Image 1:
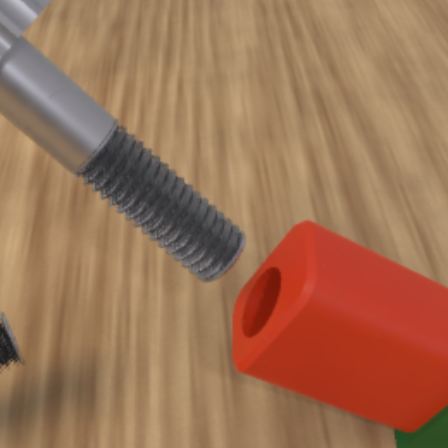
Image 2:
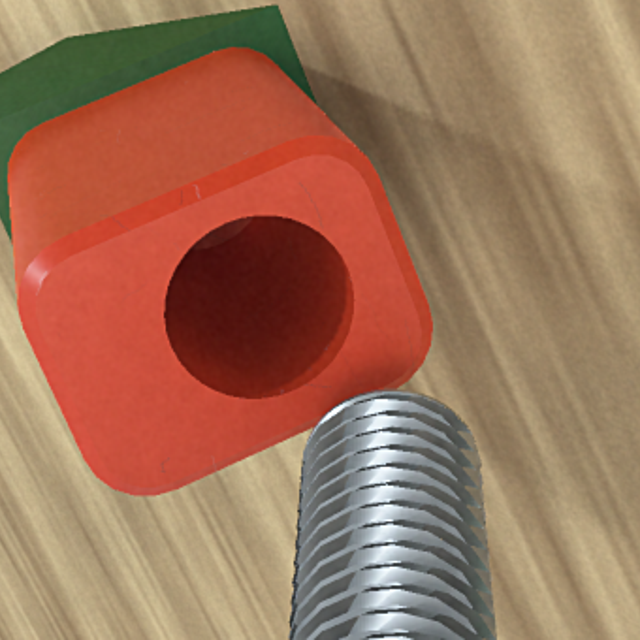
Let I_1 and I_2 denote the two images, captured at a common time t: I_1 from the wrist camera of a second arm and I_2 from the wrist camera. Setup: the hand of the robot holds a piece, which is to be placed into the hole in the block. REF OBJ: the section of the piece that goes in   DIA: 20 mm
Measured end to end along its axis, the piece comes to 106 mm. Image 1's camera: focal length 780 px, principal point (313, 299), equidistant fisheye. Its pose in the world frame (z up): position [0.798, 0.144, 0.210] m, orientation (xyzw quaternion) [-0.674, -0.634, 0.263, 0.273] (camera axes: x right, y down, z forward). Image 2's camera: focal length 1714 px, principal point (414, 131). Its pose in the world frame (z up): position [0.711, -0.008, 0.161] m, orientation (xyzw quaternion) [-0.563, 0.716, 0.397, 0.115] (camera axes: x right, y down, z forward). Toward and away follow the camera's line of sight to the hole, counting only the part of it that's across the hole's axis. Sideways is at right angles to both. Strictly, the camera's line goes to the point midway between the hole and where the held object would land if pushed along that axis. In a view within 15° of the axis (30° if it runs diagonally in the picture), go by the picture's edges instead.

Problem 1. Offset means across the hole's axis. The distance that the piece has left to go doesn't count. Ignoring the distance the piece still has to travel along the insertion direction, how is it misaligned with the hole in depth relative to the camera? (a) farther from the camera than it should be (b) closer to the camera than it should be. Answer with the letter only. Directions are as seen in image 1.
a

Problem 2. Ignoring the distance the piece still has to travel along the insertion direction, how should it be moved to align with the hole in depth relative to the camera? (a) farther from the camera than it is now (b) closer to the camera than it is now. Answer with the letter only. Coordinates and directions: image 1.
b

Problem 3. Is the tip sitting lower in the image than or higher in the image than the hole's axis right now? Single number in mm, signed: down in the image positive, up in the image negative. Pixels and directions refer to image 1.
-7.4

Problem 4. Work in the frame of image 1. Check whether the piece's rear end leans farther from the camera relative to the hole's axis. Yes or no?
no

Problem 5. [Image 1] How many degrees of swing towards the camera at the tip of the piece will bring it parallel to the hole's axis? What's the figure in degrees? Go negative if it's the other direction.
6

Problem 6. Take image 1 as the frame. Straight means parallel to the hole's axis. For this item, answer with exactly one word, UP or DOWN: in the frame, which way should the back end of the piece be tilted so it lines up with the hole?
DOWN

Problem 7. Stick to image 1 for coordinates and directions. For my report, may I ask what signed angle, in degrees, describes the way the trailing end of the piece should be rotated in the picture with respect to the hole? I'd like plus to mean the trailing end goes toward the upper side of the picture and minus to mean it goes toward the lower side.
-15°
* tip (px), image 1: (223, 257)
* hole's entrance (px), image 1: (261, 301)
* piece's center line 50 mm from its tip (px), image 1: (97, 149)
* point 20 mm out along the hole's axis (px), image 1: (197, 275)
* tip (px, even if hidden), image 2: (391, 462)
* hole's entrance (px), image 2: (260, 307)
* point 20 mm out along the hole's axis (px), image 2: (292, 369)
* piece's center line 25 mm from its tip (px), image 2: (392, 609)
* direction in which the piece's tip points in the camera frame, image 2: [-0.02, -0.39, 0.92]
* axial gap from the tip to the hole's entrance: 8.9 mm
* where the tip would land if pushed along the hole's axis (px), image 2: (373, 431)
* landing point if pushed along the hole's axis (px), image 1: (249, 269)
